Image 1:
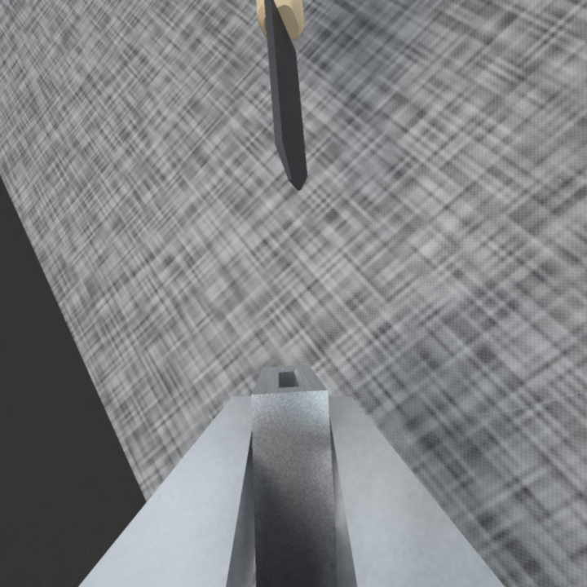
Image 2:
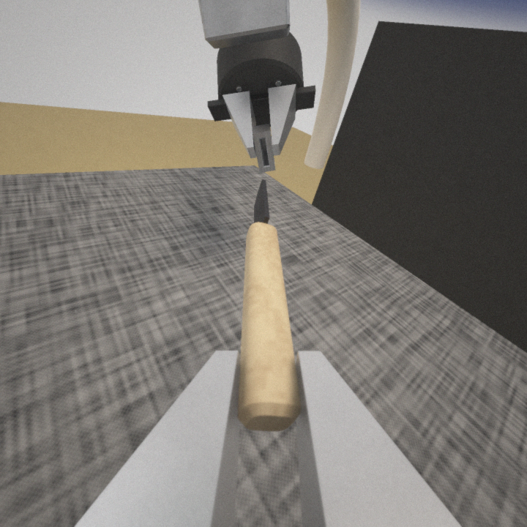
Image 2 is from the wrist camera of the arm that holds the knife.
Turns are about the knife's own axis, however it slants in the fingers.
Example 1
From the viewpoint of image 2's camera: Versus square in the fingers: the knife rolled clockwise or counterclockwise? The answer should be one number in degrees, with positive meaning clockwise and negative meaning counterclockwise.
18
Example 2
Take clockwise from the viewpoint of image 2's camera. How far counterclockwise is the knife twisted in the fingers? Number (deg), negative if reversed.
-18
